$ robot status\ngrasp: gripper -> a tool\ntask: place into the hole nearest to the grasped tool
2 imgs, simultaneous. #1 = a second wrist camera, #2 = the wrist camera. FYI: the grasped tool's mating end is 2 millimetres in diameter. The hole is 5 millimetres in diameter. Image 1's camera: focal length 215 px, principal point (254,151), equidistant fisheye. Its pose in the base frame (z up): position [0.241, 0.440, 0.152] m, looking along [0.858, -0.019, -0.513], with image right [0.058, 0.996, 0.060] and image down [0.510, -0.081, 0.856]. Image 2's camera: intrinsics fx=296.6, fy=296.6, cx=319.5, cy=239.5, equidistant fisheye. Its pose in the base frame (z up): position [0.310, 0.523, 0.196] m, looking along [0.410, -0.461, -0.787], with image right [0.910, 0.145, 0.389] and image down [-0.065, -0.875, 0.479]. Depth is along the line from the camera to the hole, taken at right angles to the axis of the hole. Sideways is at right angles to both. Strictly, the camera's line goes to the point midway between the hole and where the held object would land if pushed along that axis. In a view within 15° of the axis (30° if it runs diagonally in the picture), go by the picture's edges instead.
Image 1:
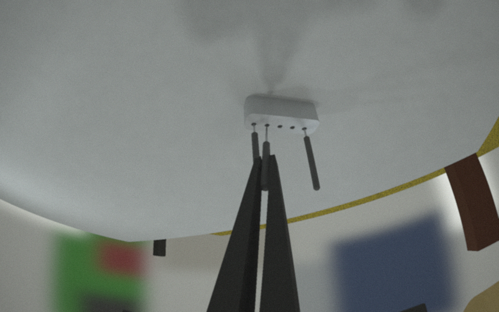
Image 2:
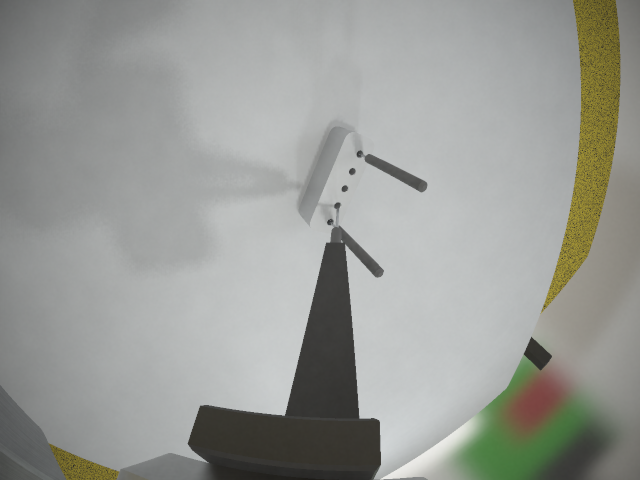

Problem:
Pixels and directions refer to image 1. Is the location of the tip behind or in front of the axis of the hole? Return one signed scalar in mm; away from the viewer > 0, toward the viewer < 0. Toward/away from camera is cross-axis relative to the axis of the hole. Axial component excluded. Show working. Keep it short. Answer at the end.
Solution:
Image 1: tip at (266,126), hole at (267,125)
Image 2: tip at (338,207), hole at (337,205)
Let g be the gap along the axis, d the offset away from image 1's camera, and s the offset to the right in image 1
s ≈ -0.7 mm
In image 1 it looks 1.2 mm out along the axis: 0.79 g + 0.61 d = 1.2
In image 2 it looks 0.7 mm across the axis (down is positive): -0.64 d - 0.77 s = 0.7
Solving: g = 1.7 mm, d = -0.3 mm
Answer: -0.3

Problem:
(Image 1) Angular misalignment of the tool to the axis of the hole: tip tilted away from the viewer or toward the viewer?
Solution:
away

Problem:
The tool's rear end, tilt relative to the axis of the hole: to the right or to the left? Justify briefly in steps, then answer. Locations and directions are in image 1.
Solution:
Tip at (266,126)
50 mm back along its center line: (266,154)
If it were straight, that would be at (271,173)
The difference has a component of 3.4 px to the left
At about 1.23 px/mm, that's 3.4 / 1.23 = 2.8 mm
Its rear end leans asin(2.8 / 50) = 3° that way, so its tip points to the right
Answer: left
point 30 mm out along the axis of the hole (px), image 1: (270,151)
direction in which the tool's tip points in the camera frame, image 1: [0.06, -0.53, 0.85]
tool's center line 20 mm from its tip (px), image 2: (337,220)
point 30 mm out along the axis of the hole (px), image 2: (358,224)
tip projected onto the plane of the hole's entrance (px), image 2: (337,206)
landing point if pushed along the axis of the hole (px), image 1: (266,125)
